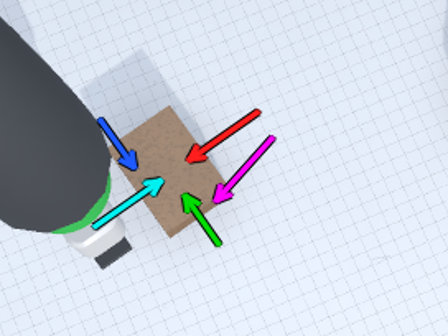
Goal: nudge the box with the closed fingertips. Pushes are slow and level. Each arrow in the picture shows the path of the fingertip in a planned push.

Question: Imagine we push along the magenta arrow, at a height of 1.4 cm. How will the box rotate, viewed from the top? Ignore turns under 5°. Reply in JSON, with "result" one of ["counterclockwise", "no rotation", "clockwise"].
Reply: {"result": "clockwise"}
